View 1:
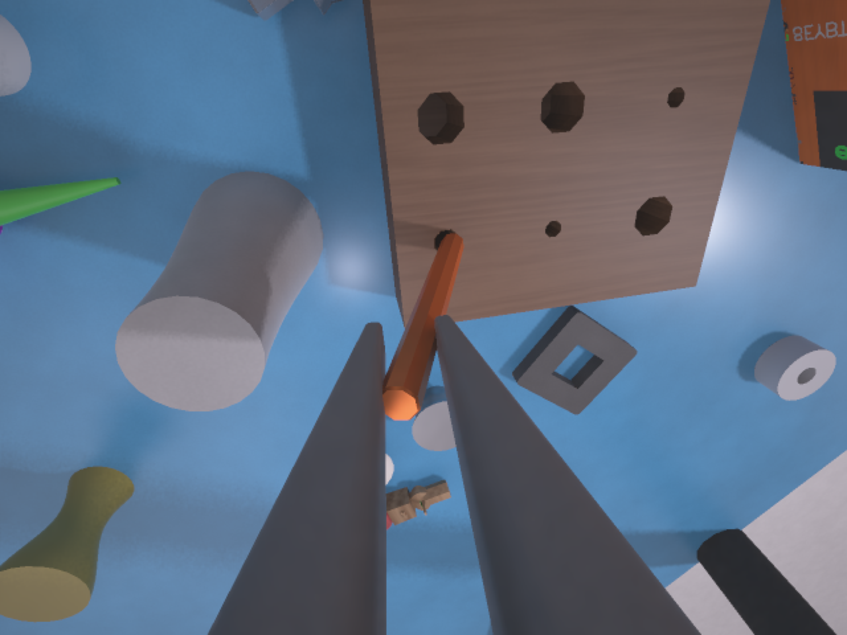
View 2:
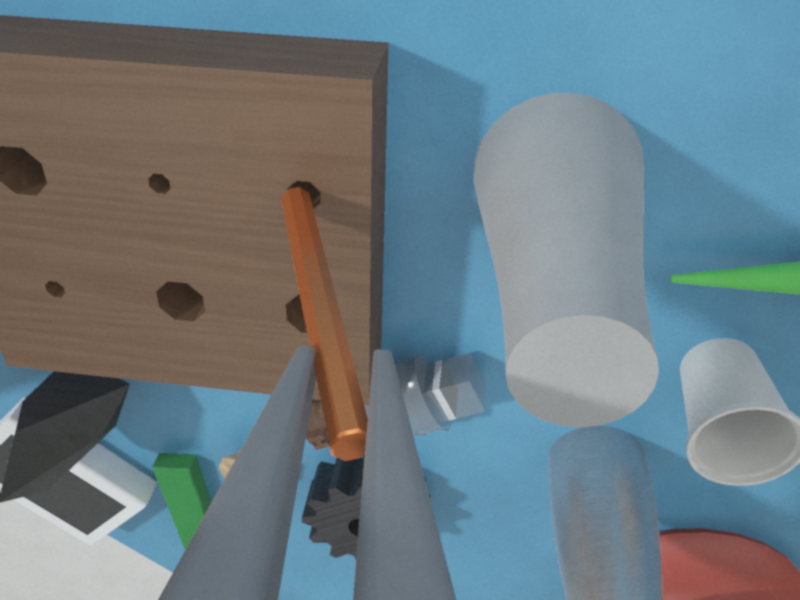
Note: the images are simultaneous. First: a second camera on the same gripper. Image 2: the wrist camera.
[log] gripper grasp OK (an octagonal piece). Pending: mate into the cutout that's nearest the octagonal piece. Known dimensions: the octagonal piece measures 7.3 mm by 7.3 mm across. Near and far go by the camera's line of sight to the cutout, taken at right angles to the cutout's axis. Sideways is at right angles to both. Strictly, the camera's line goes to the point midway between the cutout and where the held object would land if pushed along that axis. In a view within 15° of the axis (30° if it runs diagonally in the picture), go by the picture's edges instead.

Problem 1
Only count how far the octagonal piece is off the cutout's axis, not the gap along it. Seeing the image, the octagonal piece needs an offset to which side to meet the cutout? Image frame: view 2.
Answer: The right
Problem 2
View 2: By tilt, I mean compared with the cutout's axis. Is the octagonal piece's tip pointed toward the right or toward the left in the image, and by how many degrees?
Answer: Toward the left, 18°
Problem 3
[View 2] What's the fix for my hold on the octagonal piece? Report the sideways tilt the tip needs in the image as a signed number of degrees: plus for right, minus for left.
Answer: 18°
